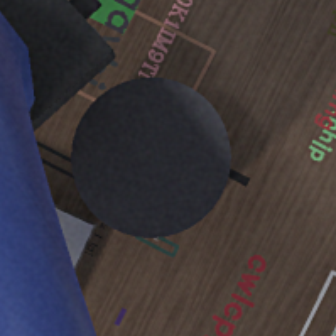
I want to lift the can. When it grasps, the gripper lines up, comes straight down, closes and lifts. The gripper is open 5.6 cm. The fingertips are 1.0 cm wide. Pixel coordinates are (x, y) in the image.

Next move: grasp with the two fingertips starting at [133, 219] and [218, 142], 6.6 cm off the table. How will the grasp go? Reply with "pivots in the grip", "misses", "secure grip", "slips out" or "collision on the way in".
collision on the way in
